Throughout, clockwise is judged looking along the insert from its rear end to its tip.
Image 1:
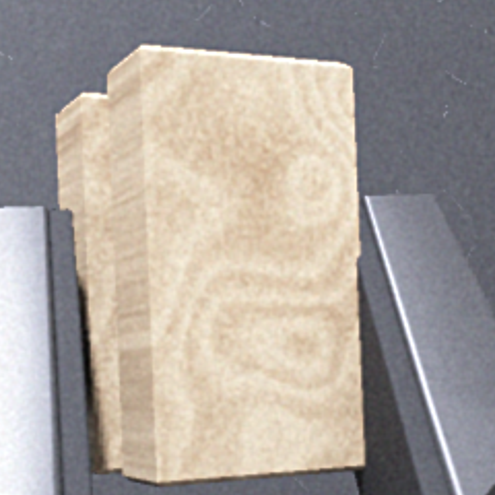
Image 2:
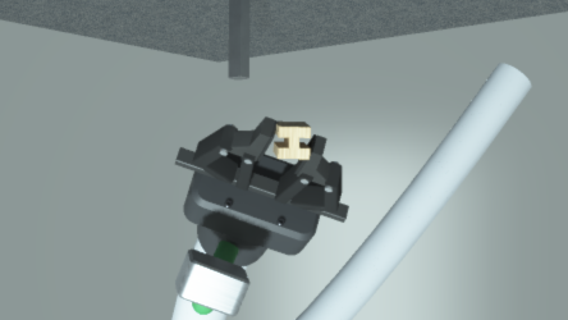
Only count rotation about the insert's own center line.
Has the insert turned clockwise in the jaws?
Yes
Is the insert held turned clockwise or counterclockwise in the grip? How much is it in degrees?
Clockwise, 18 degrees
